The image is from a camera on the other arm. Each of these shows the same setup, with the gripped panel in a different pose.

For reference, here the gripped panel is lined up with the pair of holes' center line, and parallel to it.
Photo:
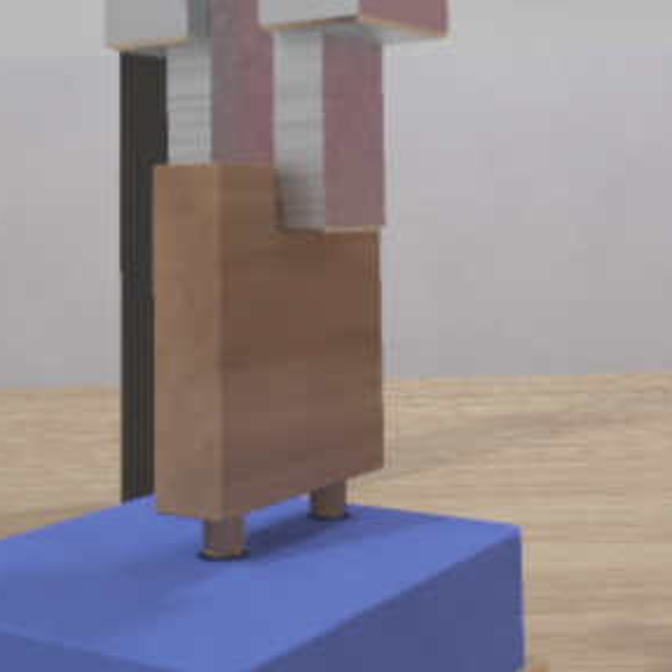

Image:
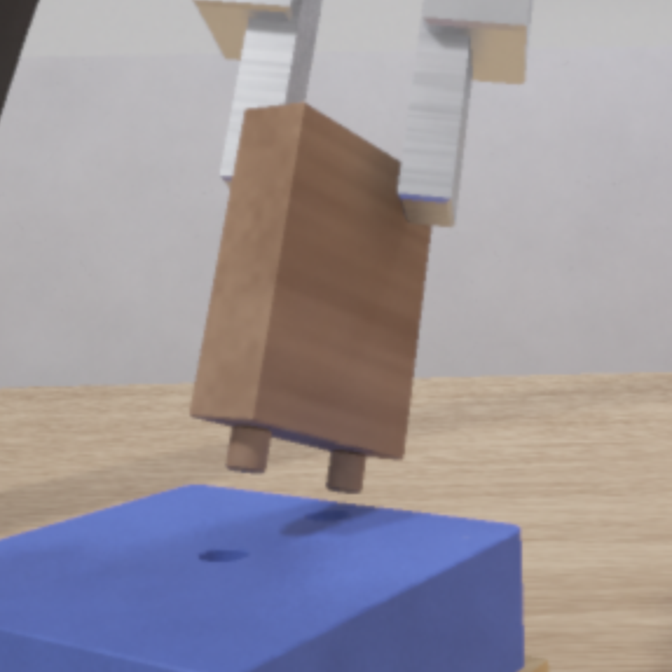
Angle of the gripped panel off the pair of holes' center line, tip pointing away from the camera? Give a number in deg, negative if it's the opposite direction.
-15
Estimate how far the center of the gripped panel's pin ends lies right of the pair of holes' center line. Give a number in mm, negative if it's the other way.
3.3
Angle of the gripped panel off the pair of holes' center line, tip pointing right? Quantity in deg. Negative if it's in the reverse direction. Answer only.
-10
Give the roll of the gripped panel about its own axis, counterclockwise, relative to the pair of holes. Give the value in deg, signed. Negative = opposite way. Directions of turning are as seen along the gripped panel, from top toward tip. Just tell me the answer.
-1
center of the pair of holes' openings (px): x=278, y=533
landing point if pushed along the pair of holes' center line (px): x=297, y=525
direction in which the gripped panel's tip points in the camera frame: [-0.13, 0.93, -0.34]
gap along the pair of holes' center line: 7.7 mm

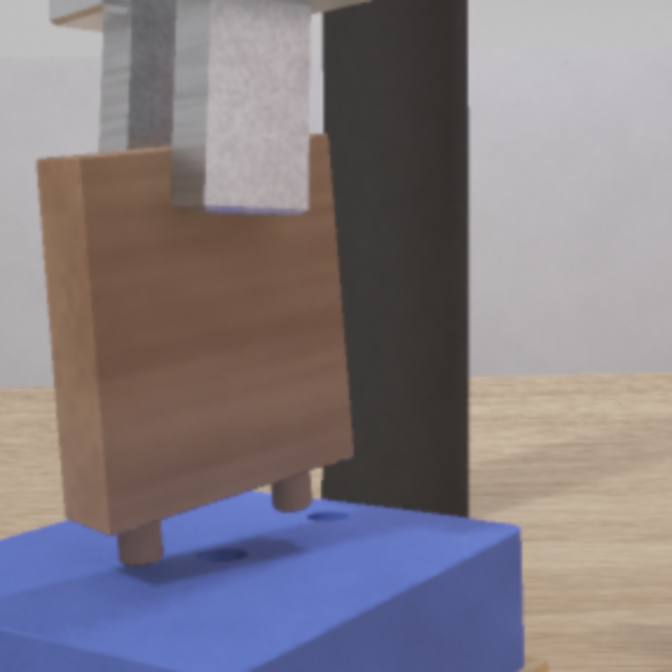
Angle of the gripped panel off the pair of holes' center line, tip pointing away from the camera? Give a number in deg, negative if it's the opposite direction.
4
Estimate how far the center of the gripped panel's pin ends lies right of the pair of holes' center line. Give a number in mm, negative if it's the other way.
-9.9
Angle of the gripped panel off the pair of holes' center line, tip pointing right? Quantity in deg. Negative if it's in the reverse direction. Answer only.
4
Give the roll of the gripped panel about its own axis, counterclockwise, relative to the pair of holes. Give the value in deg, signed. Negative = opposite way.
-16
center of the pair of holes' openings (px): x=278, y=533
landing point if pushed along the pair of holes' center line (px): x=221, y=555
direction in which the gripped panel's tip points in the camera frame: [0.08, 1.00, 0.00]
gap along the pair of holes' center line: 3.7 mm

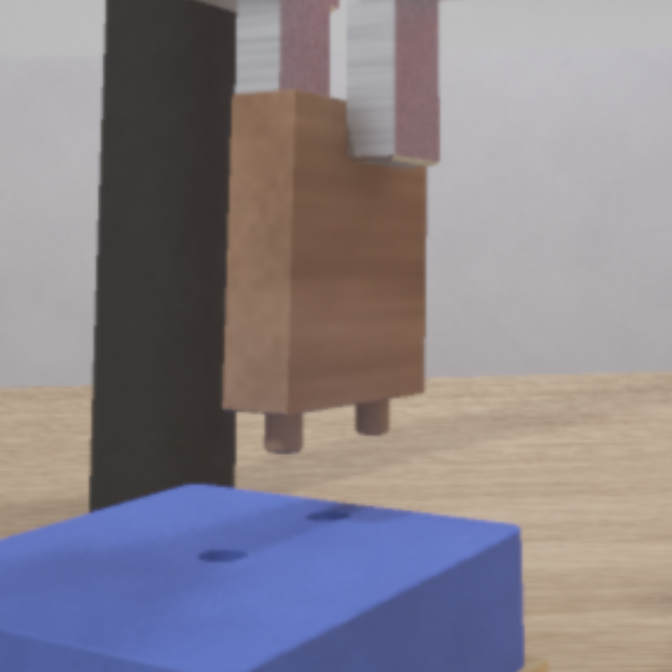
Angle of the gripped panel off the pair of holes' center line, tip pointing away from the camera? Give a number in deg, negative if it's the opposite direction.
-2
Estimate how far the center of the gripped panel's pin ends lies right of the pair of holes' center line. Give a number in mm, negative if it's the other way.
9.6
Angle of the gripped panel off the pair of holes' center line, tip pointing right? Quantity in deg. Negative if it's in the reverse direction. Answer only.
-2
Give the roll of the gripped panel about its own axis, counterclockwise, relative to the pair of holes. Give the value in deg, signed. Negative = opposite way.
1
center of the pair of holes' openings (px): x=278, y=533
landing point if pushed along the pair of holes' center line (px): x=331, y=510
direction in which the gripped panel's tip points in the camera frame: [-0.01, 0.99, -0.12]
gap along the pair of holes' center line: 12.8 mm

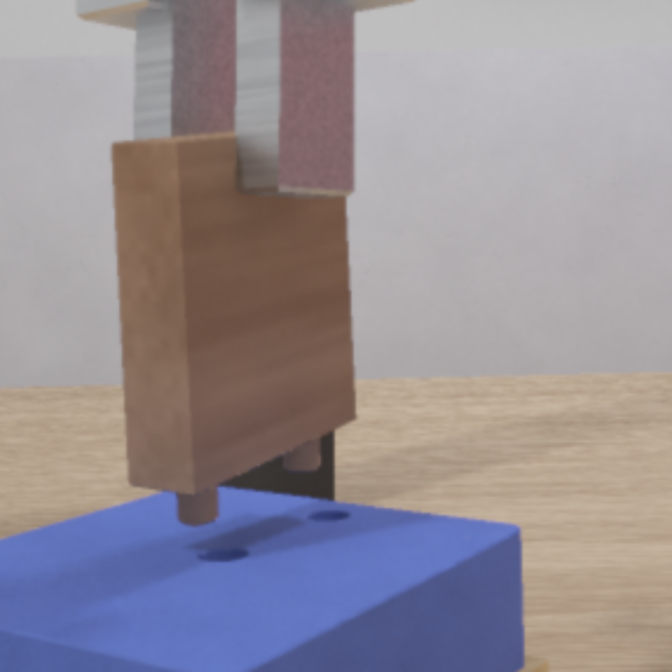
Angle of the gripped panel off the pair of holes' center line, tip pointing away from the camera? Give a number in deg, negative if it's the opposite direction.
6
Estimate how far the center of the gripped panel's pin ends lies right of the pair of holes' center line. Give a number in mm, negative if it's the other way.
-4.5
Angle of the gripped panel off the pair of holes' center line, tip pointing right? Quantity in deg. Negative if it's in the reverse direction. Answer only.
2
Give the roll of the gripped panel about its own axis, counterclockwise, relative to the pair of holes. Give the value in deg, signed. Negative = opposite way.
1
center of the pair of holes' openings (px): x=278, y=533
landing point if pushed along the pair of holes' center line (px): x=253, y=530
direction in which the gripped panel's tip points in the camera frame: [0.05, 1.00, 0.02]
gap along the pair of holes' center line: 6.6 mm

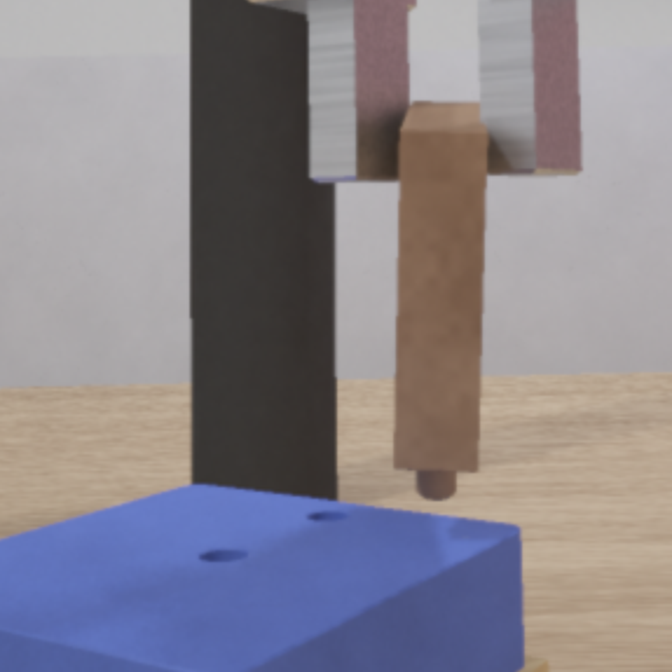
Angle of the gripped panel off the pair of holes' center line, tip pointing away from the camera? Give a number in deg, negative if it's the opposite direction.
11
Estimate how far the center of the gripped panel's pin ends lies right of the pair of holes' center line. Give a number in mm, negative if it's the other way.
29.0
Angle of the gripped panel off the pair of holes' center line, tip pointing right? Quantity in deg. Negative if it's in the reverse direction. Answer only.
-2
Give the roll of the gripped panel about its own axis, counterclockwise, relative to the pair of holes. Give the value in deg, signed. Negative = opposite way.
29
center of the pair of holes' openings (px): x=278, y=533
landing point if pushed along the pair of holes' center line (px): x=438, y=516
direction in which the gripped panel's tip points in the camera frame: [-0.02, 0.99, 0.11]
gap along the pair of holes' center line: 10.2 mm

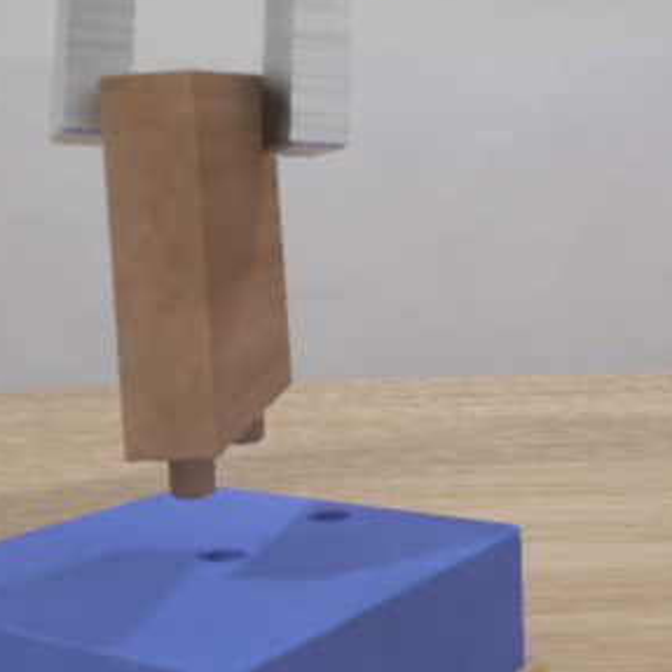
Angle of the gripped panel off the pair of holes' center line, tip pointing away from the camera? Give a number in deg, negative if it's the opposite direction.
4
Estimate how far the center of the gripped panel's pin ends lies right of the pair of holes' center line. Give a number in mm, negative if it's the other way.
-9.7
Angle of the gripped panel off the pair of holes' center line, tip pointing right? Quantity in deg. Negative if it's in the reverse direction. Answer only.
3
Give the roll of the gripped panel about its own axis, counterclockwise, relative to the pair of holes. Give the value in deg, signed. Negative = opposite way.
23
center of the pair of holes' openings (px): x=278, y=533
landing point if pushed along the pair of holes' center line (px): x=222, y=558
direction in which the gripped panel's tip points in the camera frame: [0.07, 1.00, 0.00]
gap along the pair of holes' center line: 15.1 mm

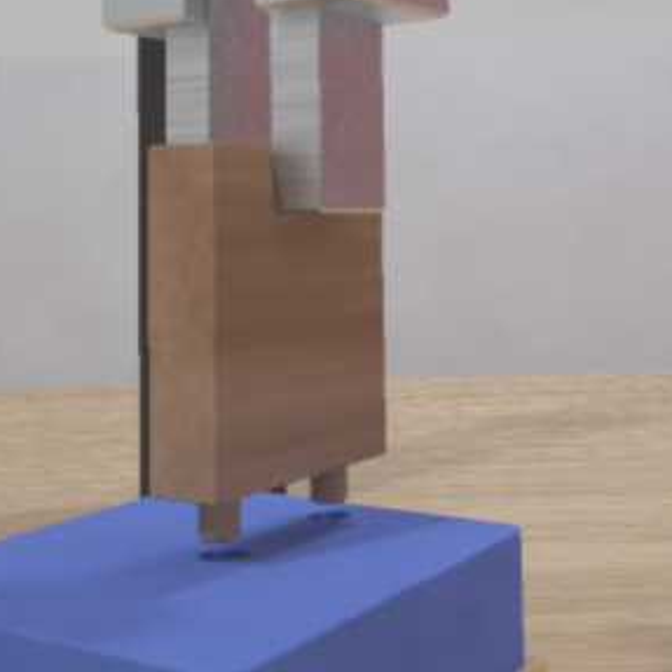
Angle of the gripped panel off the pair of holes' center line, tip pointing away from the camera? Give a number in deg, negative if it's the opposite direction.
0
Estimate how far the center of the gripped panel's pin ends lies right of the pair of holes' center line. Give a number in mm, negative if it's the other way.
-0.2
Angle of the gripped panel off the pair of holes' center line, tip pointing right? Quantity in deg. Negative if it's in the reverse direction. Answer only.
0
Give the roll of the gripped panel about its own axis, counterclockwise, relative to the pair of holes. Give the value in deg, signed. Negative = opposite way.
-1
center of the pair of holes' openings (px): x=278, y=533
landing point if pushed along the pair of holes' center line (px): x=277, y=538
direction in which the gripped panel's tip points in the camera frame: [0.02, 1.00, -0.08]
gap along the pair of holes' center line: 3.4 mm
